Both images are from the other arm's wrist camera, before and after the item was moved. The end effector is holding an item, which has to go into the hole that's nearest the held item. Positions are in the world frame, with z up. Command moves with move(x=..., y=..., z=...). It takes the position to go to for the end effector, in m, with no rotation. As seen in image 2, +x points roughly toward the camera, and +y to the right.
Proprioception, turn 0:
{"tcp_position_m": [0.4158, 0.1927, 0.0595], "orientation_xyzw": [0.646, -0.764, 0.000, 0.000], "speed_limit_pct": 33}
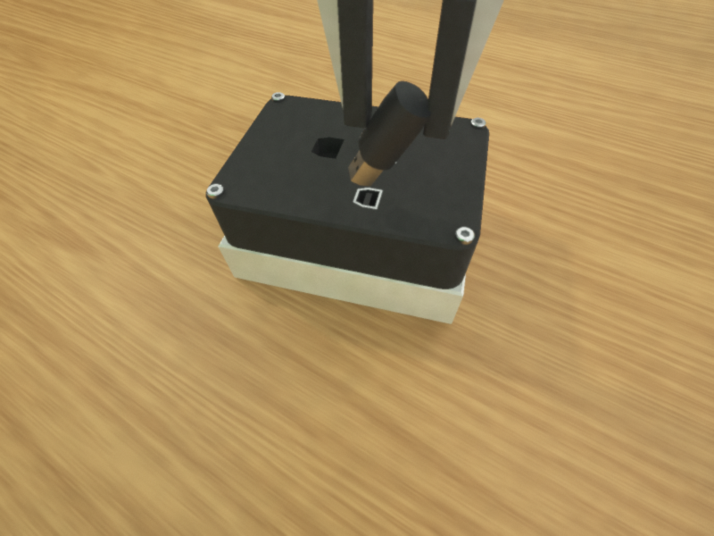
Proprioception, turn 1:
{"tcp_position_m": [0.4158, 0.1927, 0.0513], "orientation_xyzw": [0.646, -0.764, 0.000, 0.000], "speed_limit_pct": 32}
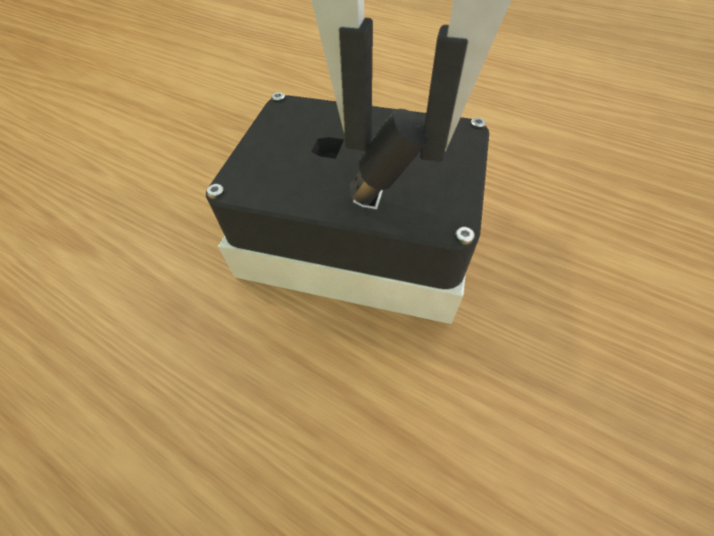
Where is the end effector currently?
[0.4158, 0.1927, 0.0513]
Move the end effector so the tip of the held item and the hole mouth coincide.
move(x=0.4132, y=0.1956, z=0.0470)
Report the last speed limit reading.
32%
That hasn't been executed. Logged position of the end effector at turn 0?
[0.4158, 0.1927, 0.0595]
